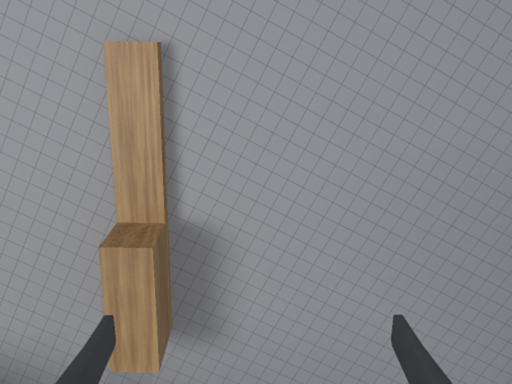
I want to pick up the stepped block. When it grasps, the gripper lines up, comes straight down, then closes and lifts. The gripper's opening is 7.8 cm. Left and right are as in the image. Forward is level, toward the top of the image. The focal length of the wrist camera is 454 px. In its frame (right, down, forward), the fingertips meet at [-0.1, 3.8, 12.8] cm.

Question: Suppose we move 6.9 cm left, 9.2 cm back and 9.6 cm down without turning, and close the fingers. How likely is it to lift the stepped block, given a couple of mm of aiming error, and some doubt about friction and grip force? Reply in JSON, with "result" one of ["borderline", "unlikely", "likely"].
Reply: {"result": "borderline"}

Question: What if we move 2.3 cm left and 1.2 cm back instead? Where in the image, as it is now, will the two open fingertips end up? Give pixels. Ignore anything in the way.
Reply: [38, 365] and [307, 364]

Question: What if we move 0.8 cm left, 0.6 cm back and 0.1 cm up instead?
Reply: [89, 349] and [364, 348]
